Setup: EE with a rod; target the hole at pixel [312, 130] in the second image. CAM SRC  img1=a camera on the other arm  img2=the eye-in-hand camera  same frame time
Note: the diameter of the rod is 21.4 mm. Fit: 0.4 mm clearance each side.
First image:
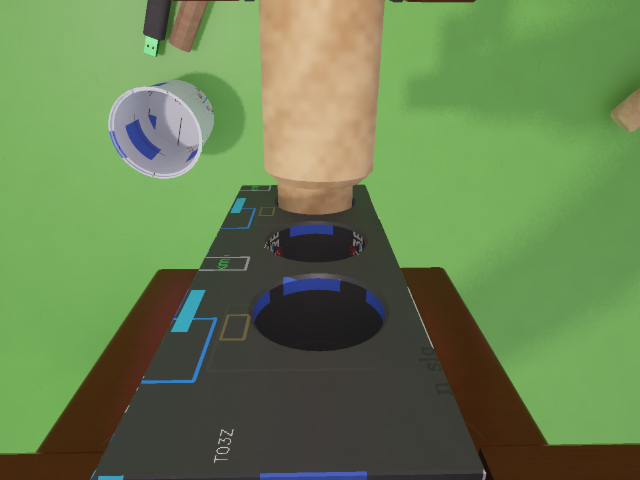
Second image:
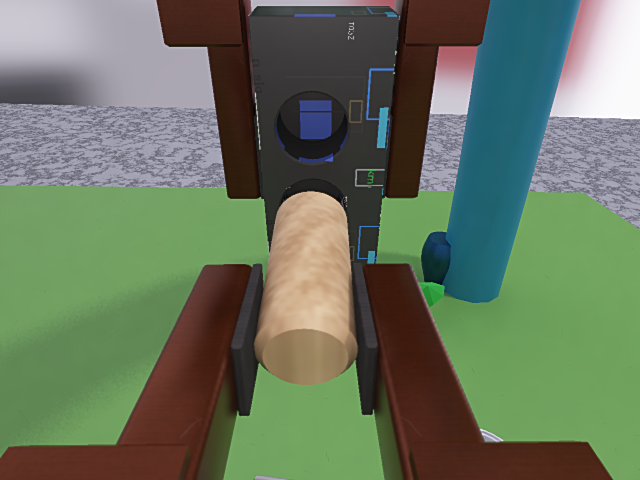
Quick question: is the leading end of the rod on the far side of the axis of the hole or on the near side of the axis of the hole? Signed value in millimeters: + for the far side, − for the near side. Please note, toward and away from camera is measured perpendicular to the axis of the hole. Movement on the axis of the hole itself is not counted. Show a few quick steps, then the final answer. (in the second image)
The second image: tip at (311, 219), hole at (312, 130)
The first image: tip at (318, 177), hole at (318, 306)
Let g be the gap along the axis, d the offset away from the second image's camera, and s the offset to the right in the second image
s ≈ 0.2 mm
In the second image it looks 26.3 mm out along the axis: 0.35 g + 0.94 d = 26.3
In the first image it looks 25.6 mm out along the axis: 0.84 g + 0.54 d = 25.6
Solving: g = 16.4 mm, d = 21.9 mm
=> 21.9
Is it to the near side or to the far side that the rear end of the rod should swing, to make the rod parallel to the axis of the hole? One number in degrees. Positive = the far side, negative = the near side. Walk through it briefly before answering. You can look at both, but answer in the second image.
Tip at (311, 219)
50 mm back along its center line: (305, 349)
If it were straight, that would be at (309, 348)
The difference has a component of 0.9 px to the far side
At about 3.25 px/mm, that's 0.9 / 3.25 = 0.3 mm
Its rear end leans asin(0.3 / 50) = 0° that way
=> 0
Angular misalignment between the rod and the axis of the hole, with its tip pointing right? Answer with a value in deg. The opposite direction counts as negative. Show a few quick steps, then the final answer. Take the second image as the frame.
Tip at (311, 219)
50 mm back along its center line: (305, 349)
If it were straight, that would be at (309, 348)
The difference has a component of 3.9 px left
At about 4.83 px/mm, that's 3.9 / 4.83 = 0.8 mm
Its rear end leans asin(0.8 / 50) = 1° that way, so its tip points right
=> 1
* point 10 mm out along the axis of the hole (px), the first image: (318, 252)
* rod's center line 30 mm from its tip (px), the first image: (321, 6)
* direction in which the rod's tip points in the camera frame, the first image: [-0.02, 0.92, 0.40]
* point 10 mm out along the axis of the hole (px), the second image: (311, 142)
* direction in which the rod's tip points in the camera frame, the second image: [0.01, -0.58, 0.82]
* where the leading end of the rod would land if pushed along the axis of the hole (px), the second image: (311, 193)
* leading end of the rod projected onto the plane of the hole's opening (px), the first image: (318, 250)
